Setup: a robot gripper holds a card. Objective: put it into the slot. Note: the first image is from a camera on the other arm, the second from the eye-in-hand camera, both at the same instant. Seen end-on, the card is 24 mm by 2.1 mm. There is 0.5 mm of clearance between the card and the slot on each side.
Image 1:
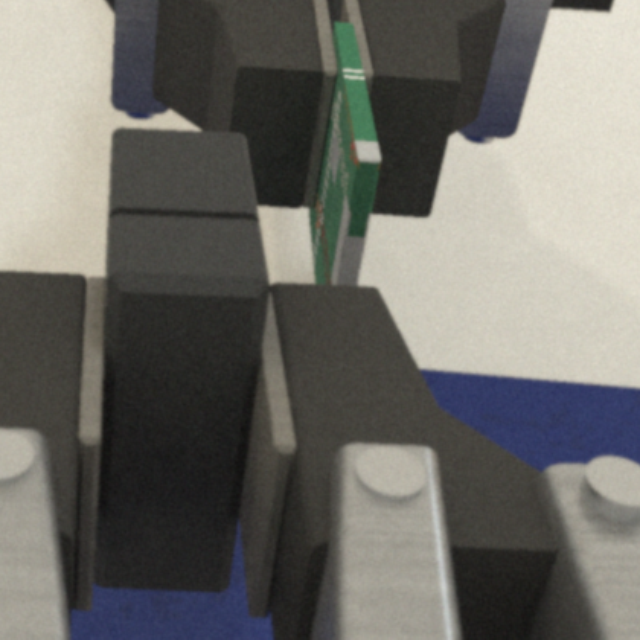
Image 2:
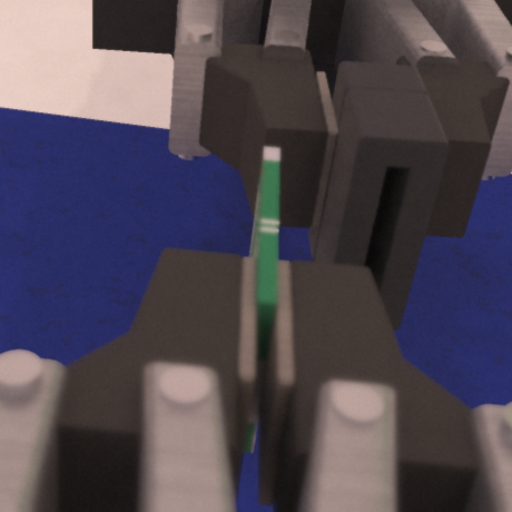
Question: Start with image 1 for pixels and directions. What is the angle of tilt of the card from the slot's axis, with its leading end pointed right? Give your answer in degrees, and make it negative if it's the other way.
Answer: -4
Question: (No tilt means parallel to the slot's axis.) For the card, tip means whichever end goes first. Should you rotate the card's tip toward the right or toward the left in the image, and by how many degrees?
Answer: Toward the right, 4°
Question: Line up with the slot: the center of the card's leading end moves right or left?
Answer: left
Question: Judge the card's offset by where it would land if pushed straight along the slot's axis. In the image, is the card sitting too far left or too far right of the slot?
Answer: Right
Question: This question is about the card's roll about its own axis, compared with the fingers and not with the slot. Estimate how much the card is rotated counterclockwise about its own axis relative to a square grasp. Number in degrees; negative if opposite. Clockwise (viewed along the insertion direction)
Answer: 0
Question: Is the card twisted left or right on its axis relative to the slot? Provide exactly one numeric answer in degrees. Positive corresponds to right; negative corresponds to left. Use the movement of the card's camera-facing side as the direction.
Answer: 0
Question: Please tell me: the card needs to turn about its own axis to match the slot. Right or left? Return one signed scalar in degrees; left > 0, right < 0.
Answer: 0
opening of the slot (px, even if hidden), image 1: (167, 284)
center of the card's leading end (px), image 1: (350, 268)
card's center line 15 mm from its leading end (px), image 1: (339, 189)
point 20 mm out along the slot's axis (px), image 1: (162, 181)
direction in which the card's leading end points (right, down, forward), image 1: [-0.09, 0.54, -0.84]
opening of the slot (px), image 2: (380, 241)
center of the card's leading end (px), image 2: (261, 219)
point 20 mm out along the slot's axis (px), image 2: (405, 337)
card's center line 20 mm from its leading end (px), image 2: (257, 312)
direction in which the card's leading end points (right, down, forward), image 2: [0.09, -0.57, 0.82]
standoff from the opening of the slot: 0.3 mm
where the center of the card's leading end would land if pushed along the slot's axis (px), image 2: (261, 218)
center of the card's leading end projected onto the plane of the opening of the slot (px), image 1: (350, 269)
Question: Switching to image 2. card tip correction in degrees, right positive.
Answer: -4
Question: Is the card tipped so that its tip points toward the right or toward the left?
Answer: Its tip points toward the right.
